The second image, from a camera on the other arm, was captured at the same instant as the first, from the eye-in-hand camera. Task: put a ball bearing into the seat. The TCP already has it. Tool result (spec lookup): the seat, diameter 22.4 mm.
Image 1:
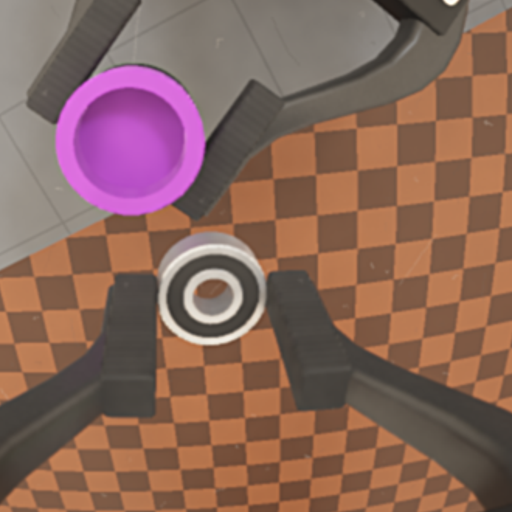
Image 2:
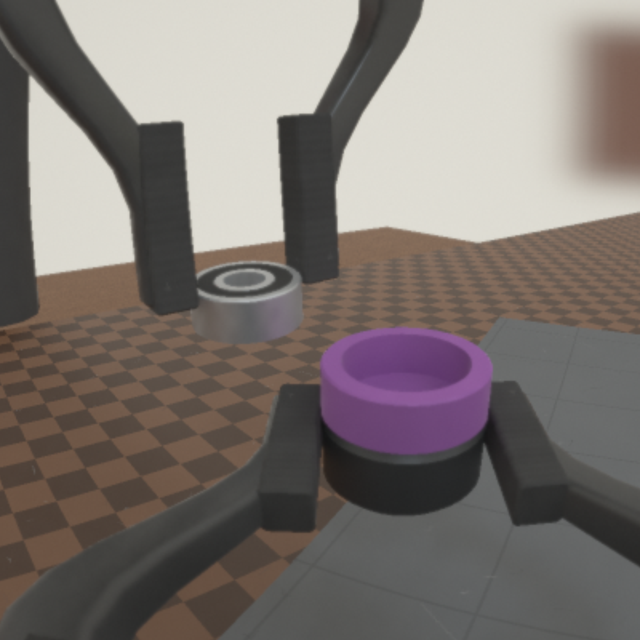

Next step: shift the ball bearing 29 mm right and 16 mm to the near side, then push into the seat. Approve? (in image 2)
No. Tilt the ball bearing's tail end 2° to the far side, pivoting on its leading end. Then make that move, and push it straight in.
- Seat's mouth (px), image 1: [129, 144]
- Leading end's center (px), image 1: [208, 280]
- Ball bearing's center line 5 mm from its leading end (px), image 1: [211, 290]
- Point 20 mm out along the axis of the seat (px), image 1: [122, 167]
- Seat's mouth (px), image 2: [406, 360]
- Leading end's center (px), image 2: [247, 318]
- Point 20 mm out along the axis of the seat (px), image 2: [410, 246]
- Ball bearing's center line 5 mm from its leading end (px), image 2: [245, 295]
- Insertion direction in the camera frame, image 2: [0.00, 0.96, 0.28]
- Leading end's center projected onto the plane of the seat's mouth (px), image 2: [248, 327]
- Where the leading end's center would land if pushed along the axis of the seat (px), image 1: [208, 277]
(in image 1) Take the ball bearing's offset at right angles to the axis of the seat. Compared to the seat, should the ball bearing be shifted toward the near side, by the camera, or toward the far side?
Toward the near side, 29 mm.
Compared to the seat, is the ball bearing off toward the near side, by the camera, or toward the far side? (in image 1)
Toward the far side, 29 mm.
